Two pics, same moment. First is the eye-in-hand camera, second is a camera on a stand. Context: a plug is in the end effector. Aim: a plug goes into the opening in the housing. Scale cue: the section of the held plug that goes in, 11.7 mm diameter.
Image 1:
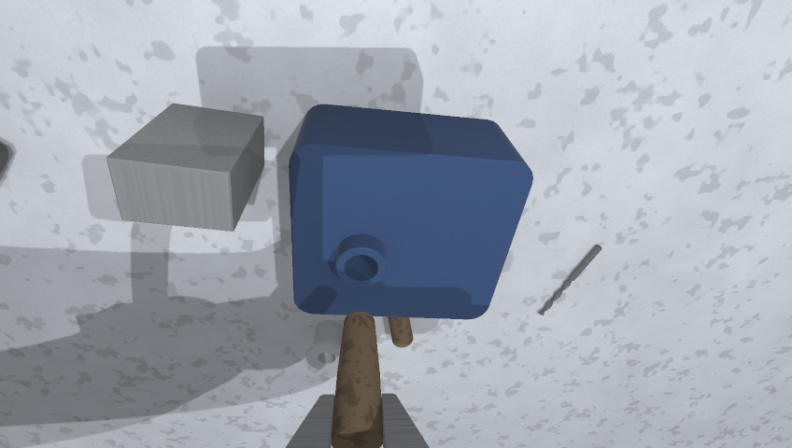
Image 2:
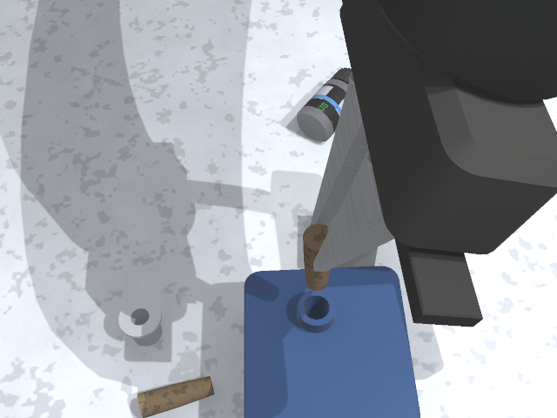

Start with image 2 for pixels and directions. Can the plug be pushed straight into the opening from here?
Yes. It's lined up and straight, so guide it straight in.
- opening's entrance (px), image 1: [361, 268]
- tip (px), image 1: [359, 322]
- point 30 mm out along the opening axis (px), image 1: [360, 333]
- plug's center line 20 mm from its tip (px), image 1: [358, 379]
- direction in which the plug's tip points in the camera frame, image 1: [-0.06, -0.57, 0.82]
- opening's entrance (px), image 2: [316, 307]
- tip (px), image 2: [317, 281]
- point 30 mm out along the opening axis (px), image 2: [317, 276]
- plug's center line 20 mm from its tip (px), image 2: [317, 258]
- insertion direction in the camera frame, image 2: [0.03, 0.57, 0.82]
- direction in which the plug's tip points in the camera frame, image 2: [0.03, 0.57, 0.82]
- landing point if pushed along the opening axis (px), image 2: [316, 306]
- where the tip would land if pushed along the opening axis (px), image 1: [360, 268]
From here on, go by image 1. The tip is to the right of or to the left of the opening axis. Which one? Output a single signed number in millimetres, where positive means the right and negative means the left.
-0.2
